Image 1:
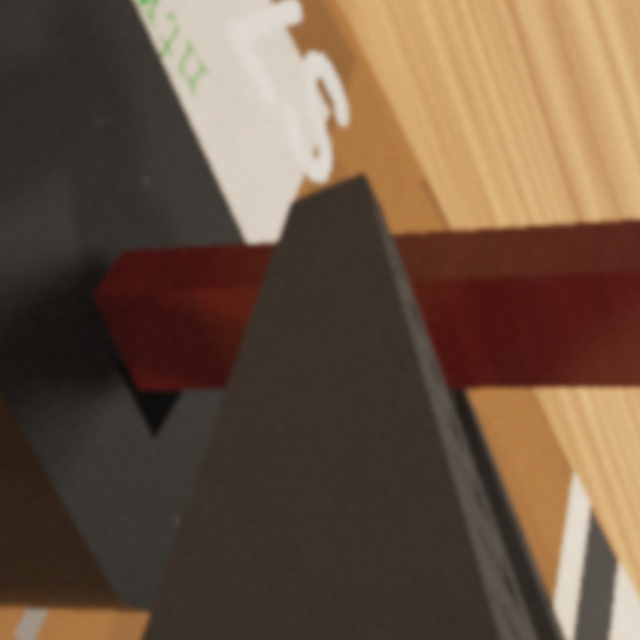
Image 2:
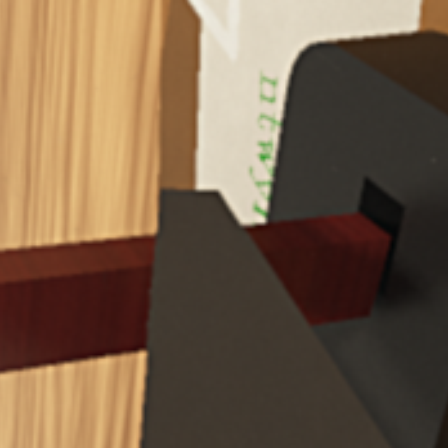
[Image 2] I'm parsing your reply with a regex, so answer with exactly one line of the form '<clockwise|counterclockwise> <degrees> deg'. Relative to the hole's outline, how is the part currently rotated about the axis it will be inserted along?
counterclockwise 3 deg

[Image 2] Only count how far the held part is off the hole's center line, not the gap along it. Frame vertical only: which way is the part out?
Toward the bottom

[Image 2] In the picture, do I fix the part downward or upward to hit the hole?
Fix it upward in the picture.

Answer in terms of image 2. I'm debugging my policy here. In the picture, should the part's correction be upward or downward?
Upward

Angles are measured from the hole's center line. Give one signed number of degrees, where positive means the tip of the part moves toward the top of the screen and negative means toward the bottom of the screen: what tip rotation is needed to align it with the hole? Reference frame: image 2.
4

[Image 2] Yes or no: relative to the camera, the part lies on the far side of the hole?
Yes

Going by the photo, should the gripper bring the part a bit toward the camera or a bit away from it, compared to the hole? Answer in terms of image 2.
A bit toward the camera, 3.6 mm.

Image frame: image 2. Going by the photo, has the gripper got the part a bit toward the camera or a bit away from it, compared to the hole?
A bit away from the camera, 3.6 mm.

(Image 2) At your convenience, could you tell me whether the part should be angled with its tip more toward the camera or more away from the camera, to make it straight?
Toward

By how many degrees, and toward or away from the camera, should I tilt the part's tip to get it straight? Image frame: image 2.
2 degrees, toward the camera.

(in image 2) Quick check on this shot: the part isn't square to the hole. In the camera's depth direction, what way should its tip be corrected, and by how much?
Toward the camera, 2°
